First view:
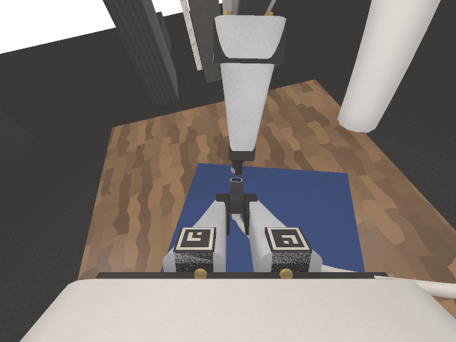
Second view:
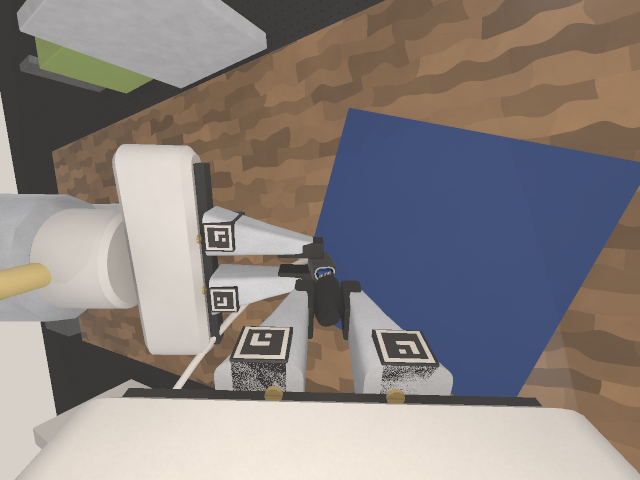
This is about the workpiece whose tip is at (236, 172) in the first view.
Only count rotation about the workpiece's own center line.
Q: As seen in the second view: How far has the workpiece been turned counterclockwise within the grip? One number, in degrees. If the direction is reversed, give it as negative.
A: 21.5
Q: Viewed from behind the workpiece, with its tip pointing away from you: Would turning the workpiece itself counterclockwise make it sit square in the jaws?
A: no
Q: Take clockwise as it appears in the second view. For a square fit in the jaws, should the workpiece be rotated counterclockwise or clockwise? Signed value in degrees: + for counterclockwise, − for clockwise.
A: -21.5
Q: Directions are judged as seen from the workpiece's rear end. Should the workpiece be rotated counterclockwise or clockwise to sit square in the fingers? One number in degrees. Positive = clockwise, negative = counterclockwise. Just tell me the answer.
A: 21.5
